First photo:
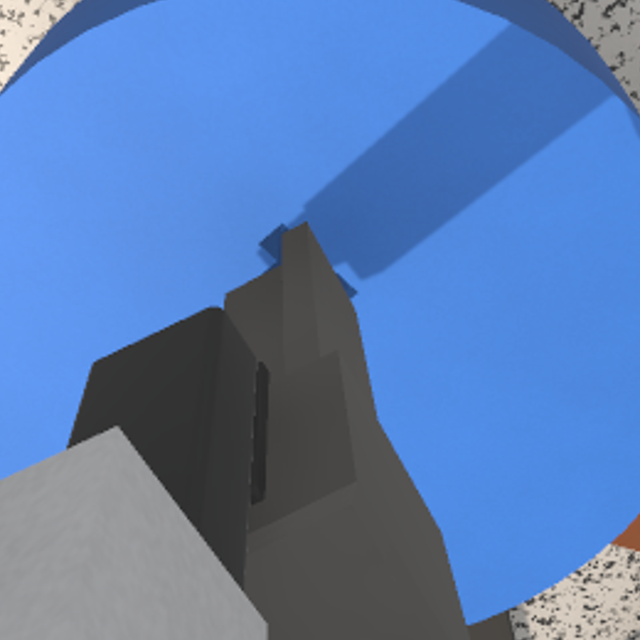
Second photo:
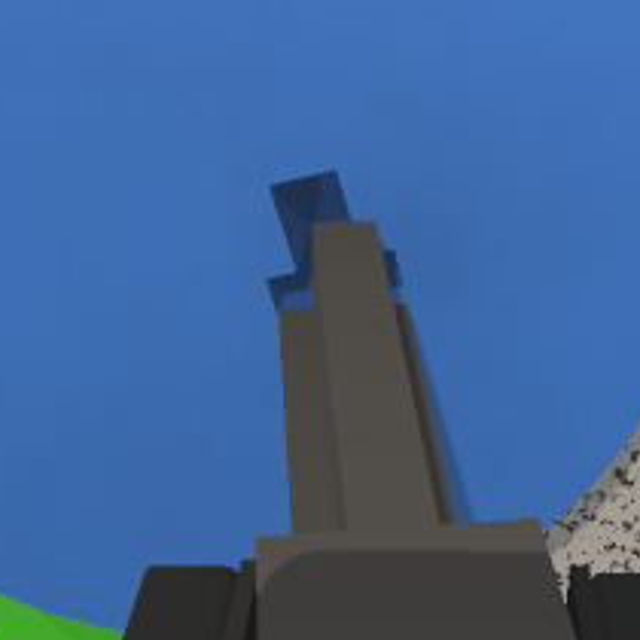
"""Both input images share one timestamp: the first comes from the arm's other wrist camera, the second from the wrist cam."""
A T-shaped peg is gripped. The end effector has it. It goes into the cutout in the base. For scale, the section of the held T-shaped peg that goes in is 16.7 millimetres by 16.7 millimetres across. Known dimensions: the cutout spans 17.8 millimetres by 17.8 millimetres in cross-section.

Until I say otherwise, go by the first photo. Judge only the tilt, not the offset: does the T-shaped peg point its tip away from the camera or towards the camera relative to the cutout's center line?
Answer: away

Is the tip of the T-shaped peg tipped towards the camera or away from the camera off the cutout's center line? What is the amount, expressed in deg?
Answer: away, 12°

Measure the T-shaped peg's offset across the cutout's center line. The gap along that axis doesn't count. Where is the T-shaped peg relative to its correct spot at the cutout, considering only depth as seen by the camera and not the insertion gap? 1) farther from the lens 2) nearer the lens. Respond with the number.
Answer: 2

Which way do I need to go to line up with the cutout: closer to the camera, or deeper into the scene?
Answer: Deeper into the scene.

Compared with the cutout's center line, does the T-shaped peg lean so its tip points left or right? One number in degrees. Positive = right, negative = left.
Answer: -2

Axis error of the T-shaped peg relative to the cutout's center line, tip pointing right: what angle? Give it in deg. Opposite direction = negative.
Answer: -2

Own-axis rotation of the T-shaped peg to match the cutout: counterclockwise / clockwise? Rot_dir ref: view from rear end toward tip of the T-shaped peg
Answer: counterclockwise

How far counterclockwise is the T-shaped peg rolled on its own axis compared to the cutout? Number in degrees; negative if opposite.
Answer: -16
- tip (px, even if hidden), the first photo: [284, 288]
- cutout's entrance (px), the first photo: [282, 290]
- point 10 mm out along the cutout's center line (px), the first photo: [279, 324]
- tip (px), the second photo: [343, 275]
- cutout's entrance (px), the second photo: [322, 240]
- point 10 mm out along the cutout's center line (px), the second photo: [314, 267]
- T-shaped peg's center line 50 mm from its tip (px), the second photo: [381, 530]
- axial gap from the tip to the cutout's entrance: 6.0 mm
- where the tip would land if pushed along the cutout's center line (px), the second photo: [347, 259]
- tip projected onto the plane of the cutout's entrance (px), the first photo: [286, 269]
